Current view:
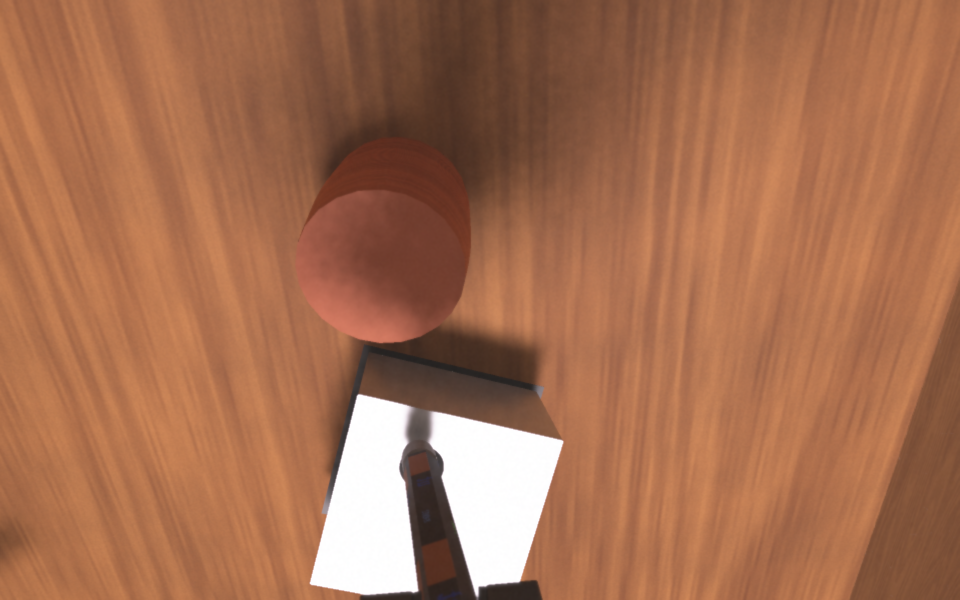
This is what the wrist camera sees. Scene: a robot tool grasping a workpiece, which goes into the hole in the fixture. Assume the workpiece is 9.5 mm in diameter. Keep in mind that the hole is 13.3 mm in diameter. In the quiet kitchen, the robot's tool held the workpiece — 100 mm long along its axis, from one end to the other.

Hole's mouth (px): [421, 467]
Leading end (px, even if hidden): [418, 455]
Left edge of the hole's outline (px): [398, 468]
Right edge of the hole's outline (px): [444, 466]
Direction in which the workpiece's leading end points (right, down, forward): [-0.15, -0.08, 0.99]
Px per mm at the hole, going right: 3.5
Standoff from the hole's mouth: 6.0 mm
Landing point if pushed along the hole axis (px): [418, 446]
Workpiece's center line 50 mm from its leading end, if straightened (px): [419, 559]
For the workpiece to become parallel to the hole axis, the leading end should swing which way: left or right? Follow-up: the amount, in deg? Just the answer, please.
Right, 3°
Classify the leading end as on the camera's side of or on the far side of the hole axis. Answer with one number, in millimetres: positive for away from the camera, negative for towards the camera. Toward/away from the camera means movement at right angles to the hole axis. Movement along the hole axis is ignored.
-6.4
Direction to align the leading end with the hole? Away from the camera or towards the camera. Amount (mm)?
Away, 6.4 mm
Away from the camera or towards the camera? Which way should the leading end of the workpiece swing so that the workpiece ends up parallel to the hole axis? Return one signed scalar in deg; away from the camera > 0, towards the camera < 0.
-7
